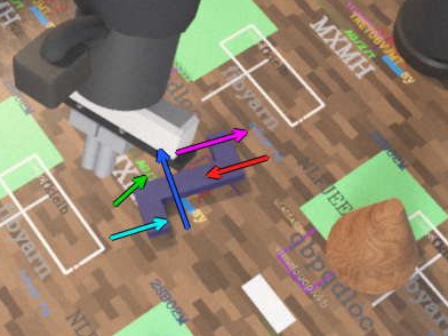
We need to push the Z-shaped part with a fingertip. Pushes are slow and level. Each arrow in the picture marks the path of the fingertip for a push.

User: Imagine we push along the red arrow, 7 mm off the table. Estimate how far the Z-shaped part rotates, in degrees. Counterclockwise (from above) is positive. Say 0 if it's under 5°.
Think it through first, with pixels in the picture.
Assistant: The push goes from [266, 157] to [209, 175].
In the picture, it goes mostly left.
The center of mass is at [188, 182].
The push's line passes through the center of mass.
Pushing left, through the center of mass, slides it with almost no turn.
Answer: 0
